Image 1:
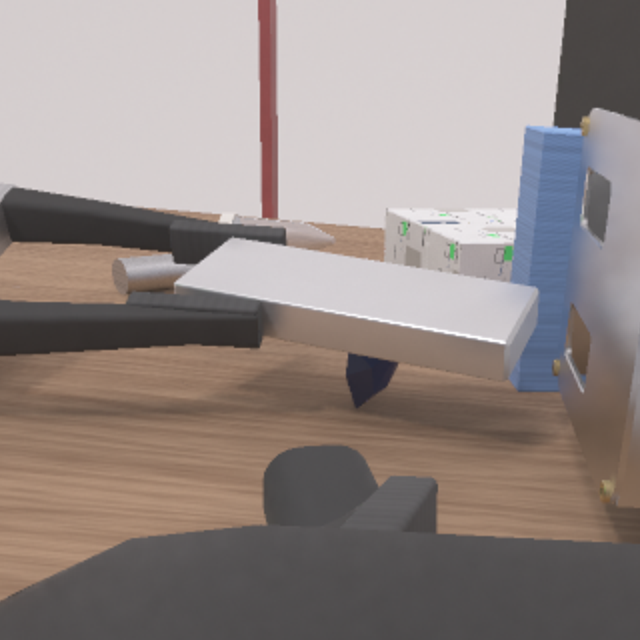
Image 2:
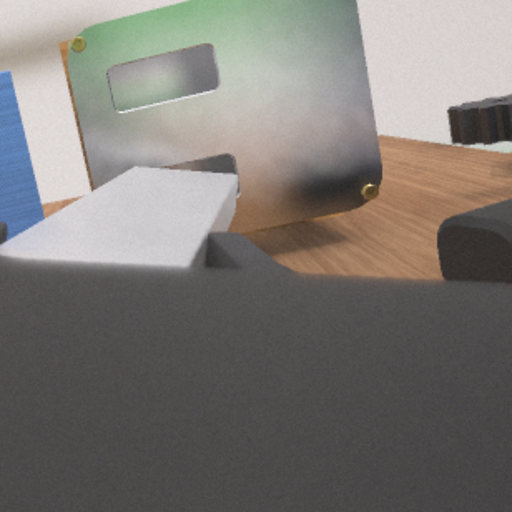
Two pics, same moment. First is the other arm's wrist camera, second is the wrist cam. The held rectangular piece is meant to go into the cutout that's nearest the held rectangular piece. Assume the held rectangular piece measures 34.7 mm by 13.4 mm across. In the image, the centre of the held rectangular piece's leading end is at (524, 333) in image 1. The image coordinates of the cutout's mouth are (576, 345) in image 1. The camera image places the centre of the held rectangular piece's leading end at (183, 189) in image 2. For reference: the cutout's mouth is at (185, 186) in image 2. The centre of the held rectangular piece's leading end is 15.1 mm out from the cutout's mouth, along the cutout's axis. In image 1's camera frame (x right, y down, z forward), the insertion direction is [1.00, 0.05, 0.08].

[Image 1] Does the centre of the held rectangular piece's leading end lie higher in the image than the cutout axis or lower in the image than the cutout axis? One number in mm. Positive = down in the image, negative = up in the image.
-2.3

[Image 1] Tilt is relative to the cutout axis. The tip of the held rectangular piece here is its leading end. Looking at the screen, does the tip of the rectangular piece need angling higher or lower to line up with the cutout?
Higher

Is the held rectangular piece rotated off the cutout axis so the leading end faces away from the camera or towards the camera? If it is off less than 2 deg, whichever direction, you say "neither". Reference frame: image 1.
towards

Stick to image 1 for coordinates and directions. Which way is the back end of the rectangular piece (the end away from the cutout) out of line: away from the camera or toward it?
Away from the camera

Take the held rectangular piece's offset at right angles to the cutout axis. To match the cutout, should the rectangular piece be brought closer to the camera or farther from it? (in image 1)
Closer

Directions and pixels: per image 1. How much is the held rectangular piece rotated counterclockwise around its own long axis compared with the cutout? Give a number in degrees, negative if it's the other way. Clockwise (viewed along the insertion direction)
-15
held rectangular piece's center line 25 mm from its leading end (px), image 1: (442, 319)
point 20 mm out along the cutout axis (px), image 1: (508, 341)
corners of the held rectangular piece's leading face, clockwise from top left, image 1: (539, 291), (536, 324), (508, 379), (510, 345)
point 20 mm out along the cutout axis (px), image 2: (195, 193)
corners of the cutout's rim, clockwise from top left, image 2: (129, 175), (232, 153), (241, 196), (138, 218)
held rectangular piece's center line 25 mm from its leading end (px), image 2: (168, 204)
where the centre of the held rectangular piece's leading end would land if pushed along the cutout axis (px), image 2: (176, 183)
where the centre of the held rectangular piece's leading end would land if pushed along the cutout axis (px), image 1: (575, 337)
